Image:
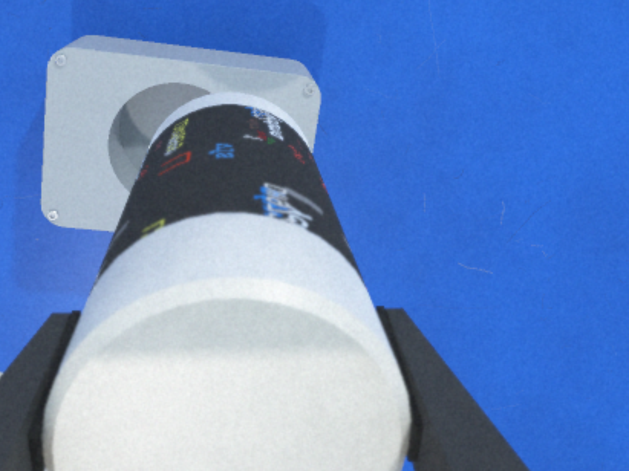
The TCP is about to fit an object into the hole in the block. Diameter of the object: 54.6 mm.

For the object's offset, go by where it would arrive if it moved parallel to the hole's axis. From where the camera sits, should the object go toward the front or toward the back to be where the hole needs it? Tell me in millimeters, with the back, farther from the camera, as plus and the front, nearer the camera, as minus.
+13 mm
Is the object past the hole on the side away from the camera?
No
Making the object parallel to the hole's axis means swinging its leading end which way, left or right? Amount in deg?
0°
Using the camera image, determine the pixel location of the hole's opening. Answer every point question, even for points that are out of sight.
[176, 148]
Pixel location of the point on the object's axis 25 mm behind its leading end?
[229, 201]
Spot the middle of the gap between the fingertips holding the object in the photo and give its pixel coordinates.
[230, 324]
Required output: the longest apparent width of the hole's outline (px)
135
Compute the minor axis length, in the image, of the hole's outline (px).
126
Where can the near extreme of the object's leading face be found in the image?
[241, 97]
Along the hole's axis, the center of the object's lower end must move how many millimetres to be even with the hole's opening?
57 mm
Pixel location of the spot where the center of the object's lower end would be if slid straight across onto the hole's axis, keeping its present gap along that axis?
[161, 201]
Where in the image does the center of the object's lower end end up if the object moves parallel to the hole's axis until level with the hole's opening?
[230, 124]
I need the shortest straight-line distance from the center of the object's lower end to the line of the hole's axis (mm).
25
